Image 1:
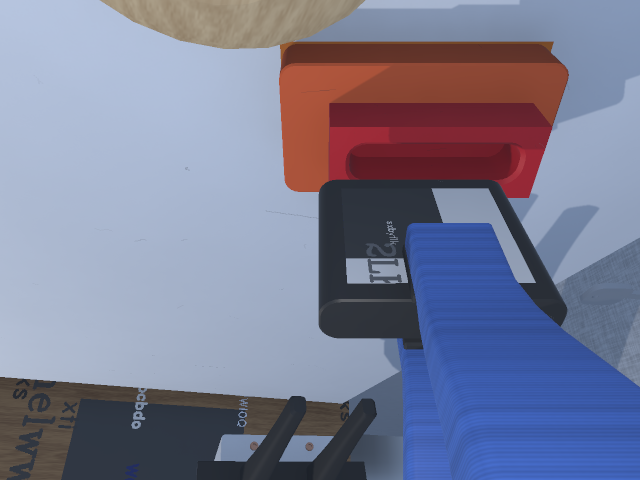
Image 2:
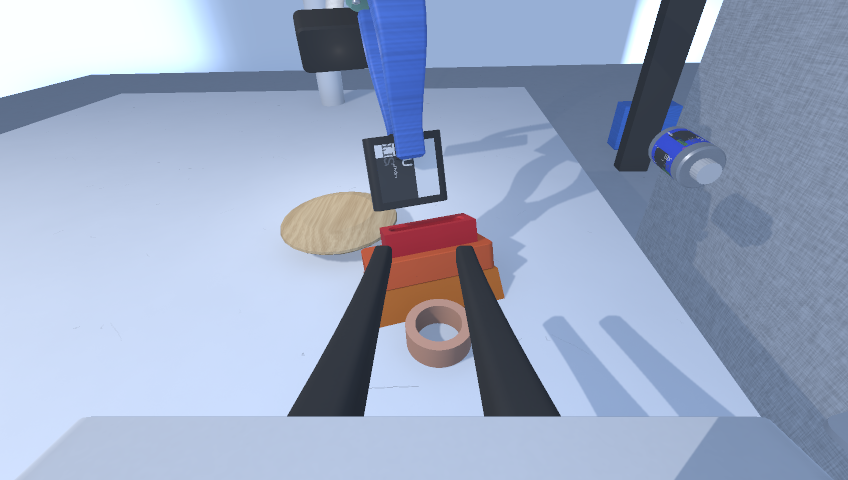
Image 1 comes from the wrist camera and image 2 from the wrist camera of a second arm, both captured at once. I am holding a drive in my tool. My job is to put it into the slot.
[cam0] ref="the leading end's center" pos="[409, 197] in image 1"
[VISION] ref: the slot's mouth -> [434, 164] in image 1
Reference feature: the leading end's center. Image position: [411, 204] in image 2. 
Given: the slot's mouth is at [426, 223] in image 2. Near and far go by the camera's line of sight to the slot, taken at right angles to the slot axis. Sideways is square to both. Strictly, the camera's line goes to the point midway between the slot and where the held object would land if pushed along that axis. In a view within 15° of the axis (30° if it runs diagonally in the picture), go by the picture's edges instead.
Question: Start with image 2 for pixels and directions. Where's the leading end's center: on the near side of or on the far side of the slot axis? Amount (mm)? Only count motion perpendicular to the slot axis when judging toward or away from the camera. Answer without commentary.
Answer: 3.6 mm to the near side
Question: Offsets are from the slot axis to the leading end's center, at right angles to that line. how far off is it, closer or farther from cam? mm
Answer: closer, 3.6 mm
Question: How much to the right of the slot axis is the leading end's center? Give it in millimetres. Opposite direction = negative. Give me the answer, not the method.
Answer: -9.2
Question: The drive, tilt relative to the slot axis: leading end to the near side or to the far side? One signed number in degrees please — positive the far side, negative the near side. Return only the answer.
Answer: -1.5
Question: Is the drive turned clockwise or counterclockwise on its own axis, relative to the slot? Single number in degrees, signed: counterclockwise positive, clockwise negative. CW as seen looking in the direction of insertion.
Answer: 0.0
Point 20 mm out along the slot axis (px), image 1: [448, 202]
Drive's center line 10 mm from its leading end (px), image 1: [414, 217]
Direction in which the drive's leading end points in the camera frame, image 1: [0.00, -0.62, 0.78]
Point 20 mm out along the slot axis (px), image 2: [423, 195]
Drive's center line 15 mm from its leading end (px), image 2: [408, 183]
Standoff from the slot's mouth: 15.2 mm
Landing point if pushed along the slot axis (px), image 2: [413, 226]
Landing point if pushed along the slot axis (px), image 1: [402, 169]
